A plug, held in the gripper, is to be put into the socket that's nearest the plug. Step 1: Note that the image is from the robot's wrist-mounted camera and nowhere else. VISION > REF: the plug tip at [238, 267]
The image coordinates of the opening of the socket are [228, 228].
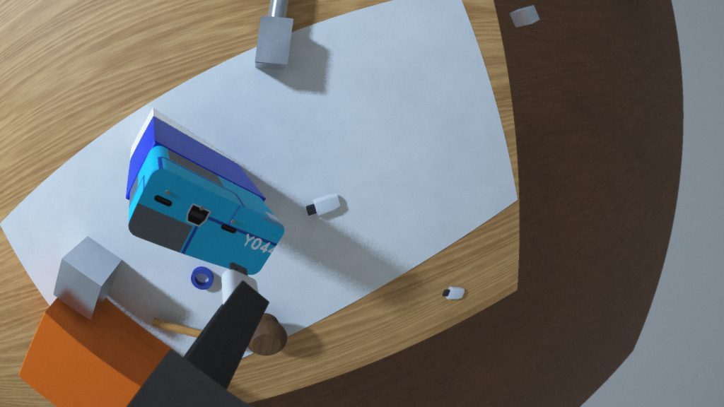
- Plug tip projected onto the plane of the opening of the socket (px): [221, 233]
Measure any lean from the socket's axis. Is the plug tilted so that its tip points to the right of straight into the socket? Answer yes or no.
yes
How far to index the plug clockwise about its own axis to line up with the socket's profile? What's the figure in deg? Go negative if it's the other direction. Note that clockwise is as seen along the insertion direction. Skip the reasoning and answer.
-1.4
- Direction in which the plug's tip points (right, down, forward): [-0.35, -0.51, 0.79]
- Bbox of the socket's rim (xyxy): [220, 224, 236, 233]
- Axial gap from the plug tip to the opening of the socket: 0.0263 m
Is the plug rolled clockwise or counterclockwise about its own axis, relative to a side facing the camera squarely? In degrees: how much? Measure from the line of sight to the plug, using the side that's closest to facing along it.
Clockwise, 35.5°
